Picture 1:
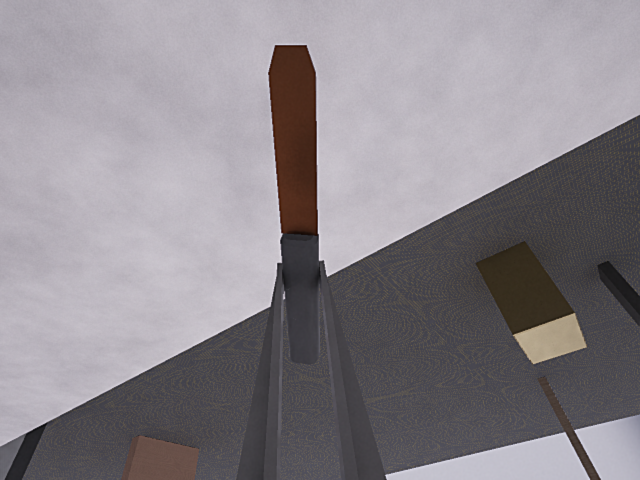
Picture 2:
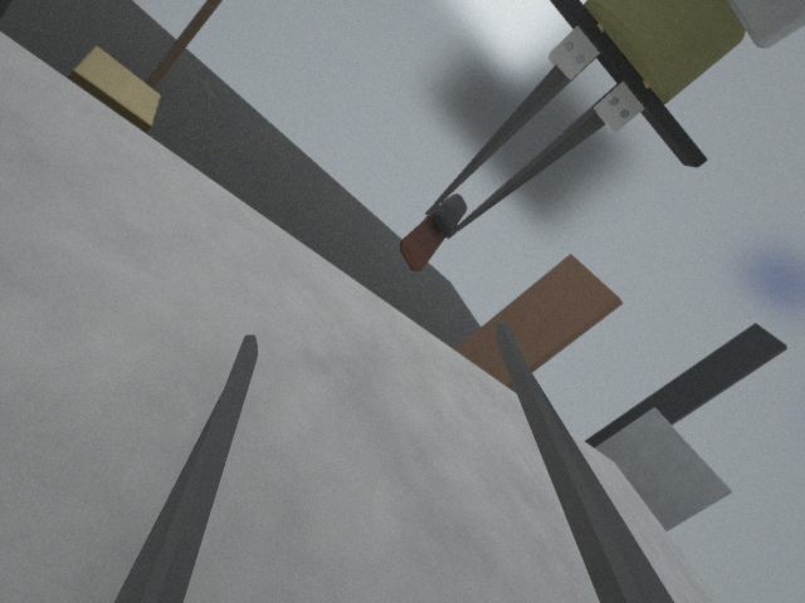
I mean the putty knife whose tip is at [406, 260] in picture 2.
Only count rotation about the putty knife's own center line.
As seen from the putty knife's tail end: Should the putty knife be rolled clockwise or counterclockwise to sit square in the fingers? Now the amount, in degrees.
clockwise, 12°
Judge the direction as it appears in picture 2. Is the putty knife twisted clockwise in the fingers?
yes
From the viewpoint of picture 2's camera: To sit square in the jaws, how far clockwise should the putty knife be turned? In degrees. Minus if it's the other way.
-12
